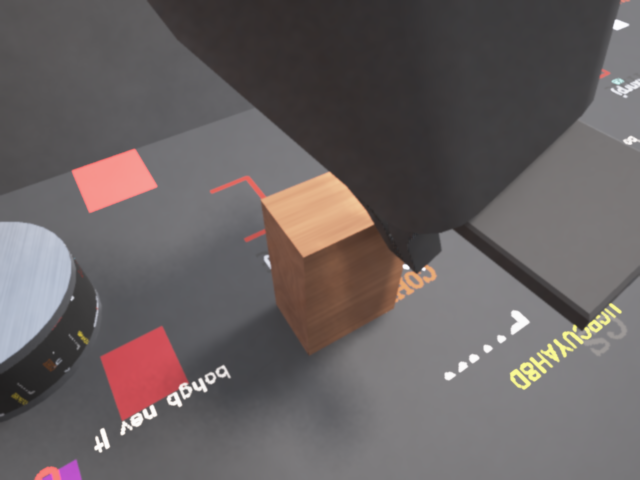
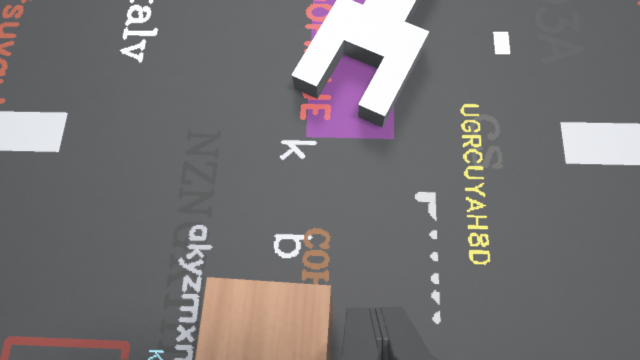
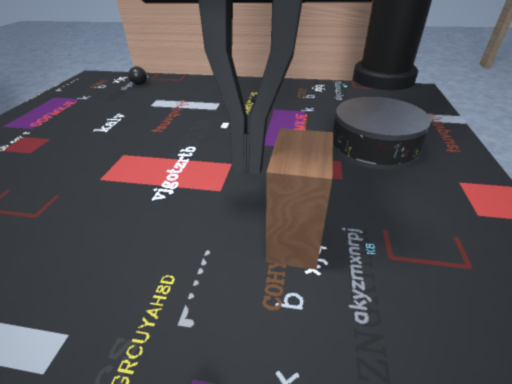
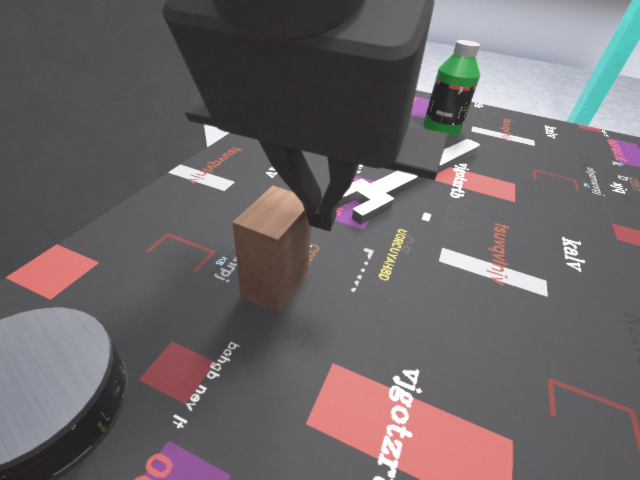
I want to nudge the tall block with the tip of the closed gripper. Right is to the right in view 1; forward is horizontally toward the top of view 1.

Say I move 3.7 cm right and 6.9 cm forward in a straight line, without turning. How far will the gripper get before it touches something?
About 0.9 cm
